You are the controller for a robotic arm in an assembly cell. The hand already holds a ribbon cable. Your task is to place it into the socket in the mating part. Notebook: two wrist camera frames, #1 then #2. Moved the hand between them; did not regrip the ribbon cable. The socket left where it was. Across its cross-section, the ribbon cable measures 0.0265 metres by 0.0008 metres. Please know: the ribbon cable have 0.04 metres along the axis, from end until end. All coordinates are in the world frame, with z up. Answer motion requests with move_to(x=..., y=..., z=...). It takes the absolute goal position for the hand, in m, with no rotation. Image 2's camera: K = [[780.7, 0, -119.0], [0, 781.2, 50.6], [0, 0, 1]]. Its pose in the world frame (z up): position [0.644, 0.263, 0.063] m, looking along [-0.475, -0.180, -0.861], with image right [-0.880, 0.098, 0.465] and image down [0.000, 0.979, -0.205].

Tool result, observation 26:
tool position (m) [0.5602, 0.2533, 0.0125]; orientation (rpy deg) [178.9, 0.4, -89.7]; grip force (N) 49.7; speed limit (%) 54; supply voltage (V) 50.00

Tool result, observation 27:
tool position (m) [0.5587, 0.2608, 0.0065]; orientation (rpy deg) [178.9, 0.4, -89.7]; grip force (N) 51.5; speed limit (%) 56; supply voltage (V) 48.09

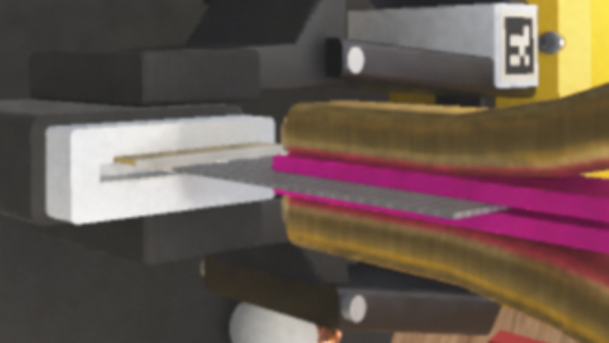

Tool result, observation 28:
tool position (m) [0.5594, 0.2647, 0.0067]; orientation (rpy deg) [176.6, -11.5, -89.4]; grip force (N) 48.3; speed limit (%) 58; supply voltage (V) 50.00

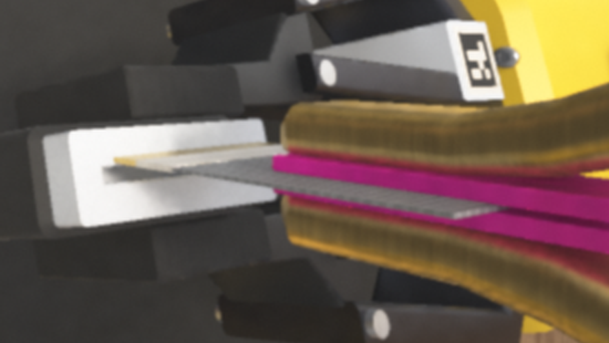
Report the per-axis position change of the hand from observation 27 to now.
[0.0007, 0.0039, 0.0002]

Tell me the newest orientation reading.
[176.6, -11.5, -89.4]

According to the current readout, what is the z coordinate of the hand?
0.0067
